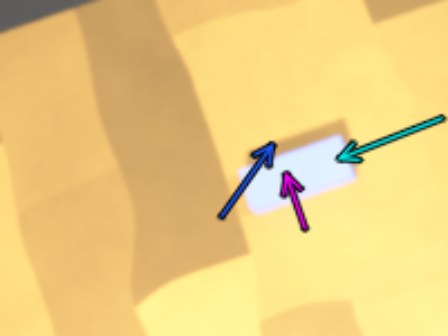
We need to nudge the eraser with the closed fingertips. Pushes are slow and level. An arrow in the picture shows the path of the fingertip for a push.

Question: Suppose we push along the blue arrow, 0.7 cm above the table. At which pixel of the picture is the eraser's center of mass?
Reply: (298, 175)

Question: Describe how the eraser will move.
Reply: It slides, and turns clockwise by about 40° (seen from above).
